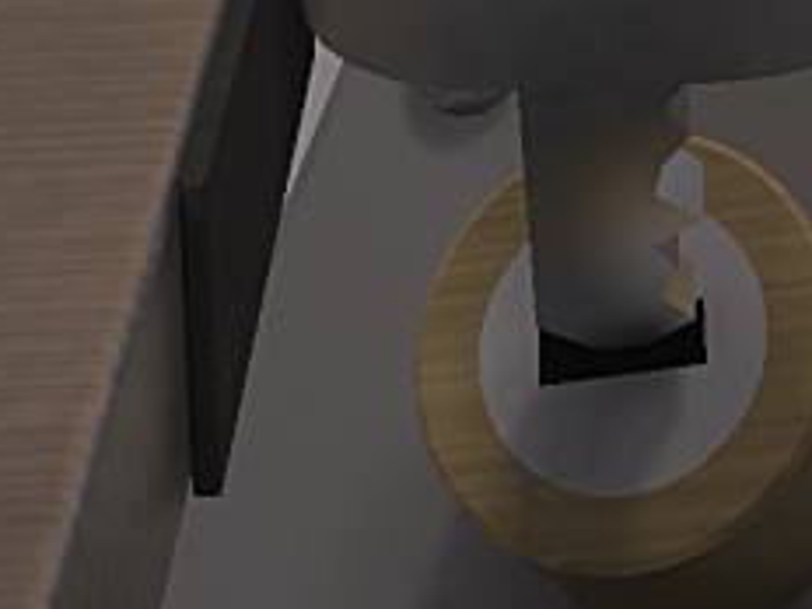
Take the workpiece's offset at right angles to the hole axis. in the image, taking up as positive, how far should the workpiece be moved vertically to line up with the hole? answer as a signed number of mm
-0.9 mm
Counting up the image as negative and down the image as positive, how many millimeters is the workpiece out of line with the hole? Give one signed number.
-0.9 mm
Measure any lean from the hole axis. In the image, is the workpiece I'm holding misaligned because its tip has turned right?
No
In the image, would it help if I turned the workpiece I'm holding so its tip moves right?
Yes
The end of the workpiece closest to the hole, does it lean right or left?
It leans left.
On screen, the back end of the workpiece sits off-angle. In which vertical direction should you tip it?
Down
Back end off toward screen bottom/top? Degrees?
Toward screen top, 6°
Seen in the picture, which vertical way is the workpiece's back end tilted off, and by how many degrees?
Up, 6°
